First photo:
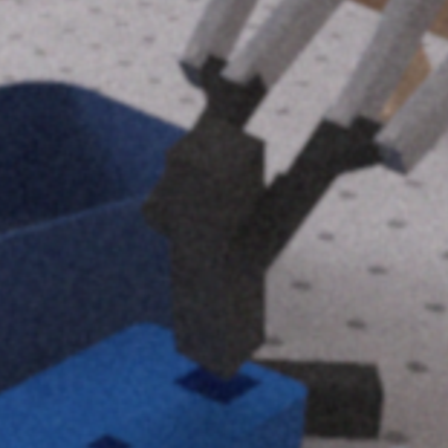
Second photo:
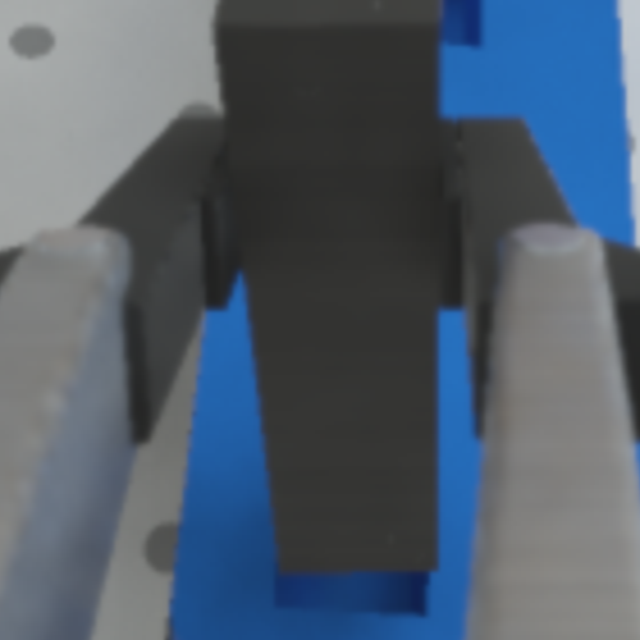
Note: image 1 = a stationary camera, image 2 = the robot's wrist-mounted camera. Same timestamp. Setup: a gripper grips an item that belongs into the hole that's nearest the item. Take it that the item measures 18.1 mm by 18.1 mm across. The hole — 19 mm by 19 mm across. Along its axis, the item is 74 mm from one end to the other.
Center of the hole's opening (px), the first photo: [217, 382]
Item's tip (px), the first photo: [220, 347]
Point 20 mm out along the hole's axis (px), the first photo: [221, 318]
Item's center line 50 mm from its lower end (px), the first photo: [217, 216]
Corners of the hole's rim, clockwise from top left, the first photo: [169, 382], [209, 359], [264, 381], [224, 406]
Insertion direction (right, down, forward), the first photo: [0.00, 0.93, 0.36]
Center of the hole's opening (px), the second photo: [354, 535]
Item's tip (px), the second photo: [361, 507]
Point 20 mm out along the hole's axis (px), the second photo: [372, 482]
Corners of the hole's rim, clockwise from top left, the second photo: [285, 457], [431, 468], [427, 616], [273, 607]
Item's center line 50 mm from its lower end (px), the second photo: [344, 185]
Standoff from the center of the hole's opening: 11 mm
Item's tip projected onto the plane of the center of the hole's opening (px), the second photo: [352, 535]
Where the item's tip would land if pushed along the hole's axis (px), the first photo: [218, 382]

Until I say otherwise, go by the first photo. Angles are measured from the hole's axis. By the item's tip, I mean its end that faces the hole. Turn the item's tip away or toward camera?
toward

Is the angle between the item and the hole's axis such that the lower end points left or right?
Right

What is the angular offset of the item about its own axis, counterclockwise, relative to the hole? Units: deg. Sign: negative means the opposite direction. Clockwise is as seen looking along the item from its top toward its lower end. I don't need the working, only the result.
0
